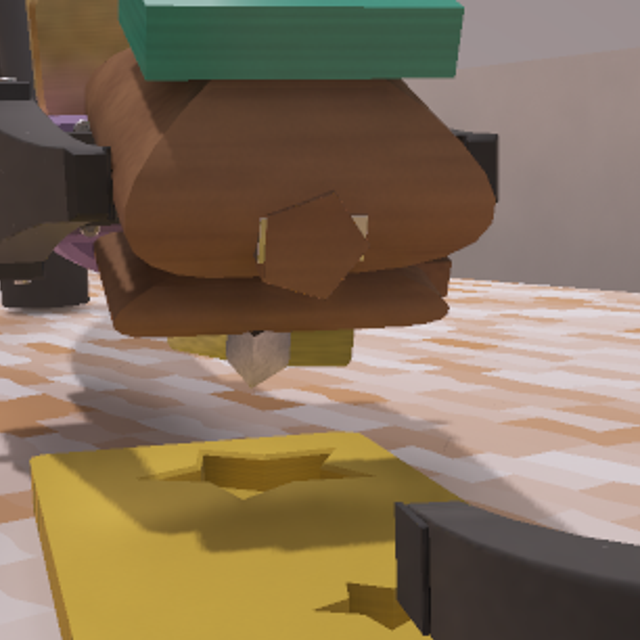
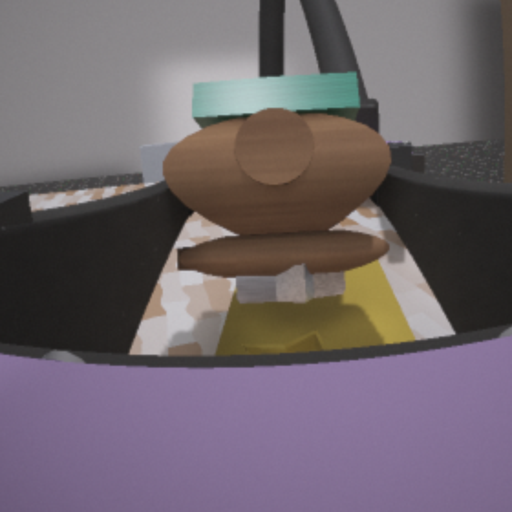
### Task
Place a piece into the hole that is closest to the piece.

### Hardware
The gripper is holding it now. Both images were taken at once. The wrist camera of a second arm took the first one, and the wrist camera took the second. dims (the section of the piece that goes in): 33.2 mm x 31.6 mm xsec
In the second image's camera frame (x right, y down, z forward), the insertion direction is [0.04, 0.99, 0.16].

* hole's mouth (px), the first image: (257, 469)
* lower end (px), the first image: (261, 345)
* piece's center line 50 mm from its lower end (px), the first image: (279, 69)
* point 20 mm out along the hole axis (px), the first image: (253, 363)
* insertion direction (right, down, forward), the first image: [0.04, 0.97, 0.24]
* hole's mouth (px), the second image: (296, 364)
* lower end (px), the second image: (288, 297)
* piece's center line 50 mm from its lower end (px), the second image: (279, 137)
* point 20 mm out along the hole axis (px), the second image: (292, 311)
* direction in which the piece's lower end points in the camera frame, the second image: [0.07, 0.98, -0.19]
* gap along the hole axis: 23.6 mm
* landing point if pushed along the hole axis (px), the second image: (293, 360)
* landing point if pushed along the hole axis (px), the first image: (265, 471)
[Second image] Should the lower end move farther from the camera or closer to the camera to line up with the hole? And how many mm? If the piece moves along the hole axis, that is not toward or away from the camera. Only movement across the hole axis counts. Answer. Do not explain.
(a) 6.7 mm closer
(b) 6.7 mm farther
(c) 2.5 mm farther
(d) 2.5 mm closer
d
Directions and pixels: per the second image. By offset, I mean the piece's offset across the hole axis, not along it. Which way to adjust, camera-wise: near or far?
Near.
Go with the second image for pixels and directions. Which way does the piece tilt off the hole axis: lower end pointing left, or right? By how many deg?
0°
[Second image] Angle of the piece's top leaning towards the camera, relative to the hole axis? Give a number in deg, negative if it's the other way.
-21
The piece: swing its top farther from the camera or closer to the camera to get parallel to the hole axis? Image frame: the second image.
closer
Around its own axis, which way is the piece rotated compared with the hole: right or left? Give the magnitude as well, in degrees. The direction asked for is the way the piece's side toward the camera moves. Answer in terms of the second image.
0°
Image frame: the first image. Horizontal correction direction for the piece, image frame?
left
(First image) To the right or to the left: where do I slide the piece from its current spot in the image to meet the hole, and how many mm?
To the left, 1.5 mm
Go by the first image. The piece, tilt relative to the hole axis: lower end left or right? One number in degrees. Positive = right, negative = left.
-5
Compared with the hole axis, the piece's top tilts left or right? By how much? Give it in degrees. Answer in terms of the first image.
right, 5°
